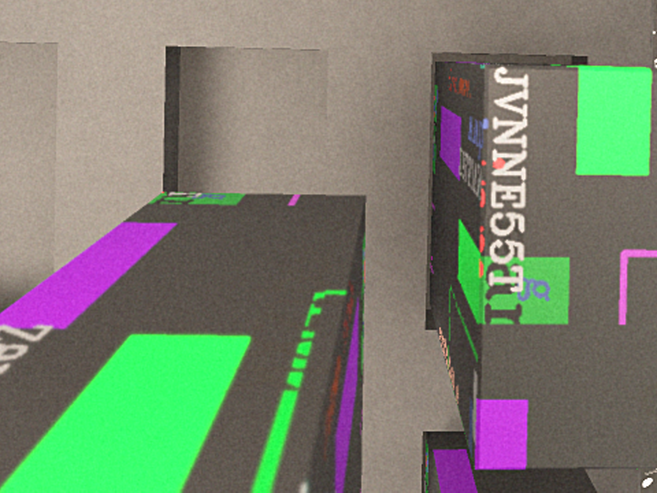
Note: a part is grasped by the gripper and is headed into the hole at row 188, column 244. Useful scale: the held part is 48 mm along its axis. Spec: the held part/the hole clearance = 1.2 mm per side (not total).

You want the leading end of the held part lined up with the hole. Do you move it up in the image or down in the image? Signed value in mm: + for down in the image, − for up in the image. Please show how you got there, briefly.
Leading end at (263,374), hole at (244,188)
Gap along the axis ≈ 31.1 mm
Pushed straight in, it lands at (292,282)
Its miss has a component of 94.6 px down in the image
Scale that way ≈ 7.61 px/mm
Offset = 94.6 / 7.61 = 12.4 mm
Answer: -12.4

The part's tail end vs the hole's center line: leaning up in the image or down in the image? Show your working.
Leading end at (263,374)
10 mm back along its center line: (242,429)
If it were straight, that would be at (248,422)
The difference has a component of 6.8 px down in the image
At about 12.25 px/mm, that's 6.8 / 12.25 = 0.6 mm
Its tail end leans asin(0.6 / 10) = 3° that way, so its leading end points up in the image
Answer: down

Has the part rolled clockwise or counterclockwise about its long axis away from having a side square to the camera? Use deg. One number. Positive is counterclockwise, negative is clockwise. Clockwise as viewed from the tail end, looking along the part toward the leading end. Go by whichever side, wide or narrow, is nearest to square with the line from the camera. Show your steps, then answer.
Across its leading end, its midline runs from (164,373) to (363,376)
Square to the camera, that would run from (170,340) to (356,409)
So it's rolled about 20° counterclockwise
Answer: 20

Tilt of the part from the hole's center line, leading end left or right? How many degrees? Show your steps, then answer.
Leading end at (263,374)
10 mm back along its center line: (242,429)
If it were straight, that would be at (248,422)
The difference has a component of 6.2 px left
At about 12.47 px/mm, that's 6.2 / 12.47 = 0.5 mm
Its tail end leans asin(0.5 / 10) = 3° that way, so its leading end points right
Answer: right, 3°

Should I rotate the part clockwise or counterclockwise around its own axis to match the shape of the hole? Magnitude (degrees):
0°

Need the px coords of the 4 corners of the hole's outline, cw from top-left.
(165,45), (328,49), (322,329), (160,328)
